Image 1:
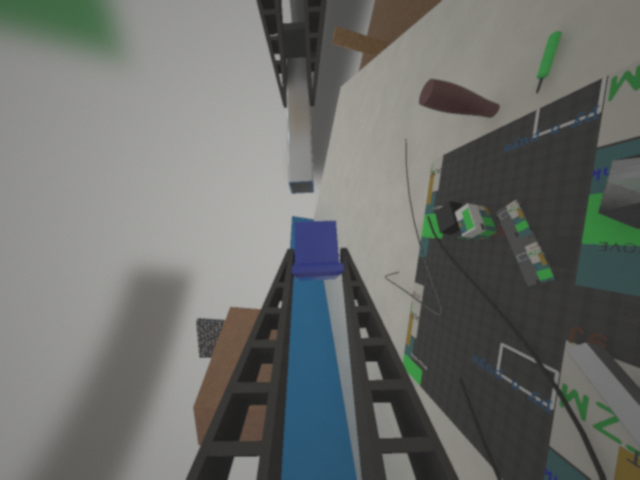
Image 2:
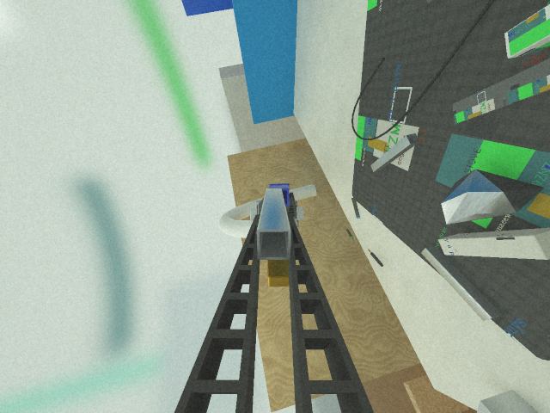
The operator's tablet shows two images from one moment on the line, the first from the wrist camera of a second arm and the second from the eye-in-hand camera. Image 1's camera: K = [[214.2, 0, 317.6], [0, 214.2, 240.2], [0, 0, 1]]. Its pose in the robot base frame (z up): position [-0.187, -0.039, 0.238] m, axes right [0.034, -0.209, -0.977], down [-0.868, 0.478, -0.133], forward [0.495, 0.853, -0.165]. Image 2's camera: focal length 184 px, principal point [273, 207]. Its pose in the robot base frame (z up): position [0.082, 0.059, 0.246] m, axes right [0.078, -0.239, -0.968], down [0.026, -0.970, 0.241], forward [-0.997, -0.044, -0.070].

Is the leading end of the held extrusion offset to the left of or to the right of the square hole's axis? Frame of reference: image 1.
Left
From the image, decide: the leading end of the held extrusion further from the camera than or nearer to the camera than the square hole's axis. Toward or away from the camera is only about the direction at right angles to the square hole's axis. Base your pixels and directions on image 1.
Further
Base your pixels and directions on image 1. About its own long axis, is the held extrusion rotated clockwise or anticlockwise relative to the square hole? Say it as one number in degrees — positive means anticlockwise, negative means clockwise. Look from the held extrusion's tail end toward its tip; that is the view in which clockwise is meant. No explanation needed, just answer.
-2
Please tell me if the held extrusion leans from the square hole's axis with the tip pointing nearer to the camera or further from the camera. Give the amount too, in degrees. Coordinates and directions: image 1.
0°
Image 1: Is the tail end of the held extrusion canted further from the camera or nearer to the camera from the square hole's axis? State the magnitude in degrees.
0°
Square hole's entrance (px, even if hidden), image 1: [315, 227]
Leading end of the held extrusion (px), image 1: [301, 187]
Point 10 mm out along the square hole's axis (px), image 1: [314, 210]
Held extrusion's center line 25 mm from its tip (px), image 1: [300, 153]
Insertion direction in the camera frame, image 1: [0.05, 0.96, -0.26]
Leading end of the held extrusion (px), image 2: [273, 196]
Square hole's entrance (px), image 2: [280, 197]
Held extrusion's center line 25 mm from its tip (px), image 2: [273, 202]
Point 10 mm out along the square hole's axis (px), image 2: [280, 199]
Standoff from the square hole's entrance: 29.4 mm
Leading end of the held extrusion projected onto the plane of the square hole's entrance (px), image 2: [273, 190]
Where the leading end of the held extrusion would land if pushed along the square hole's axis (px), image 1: [303, 232]
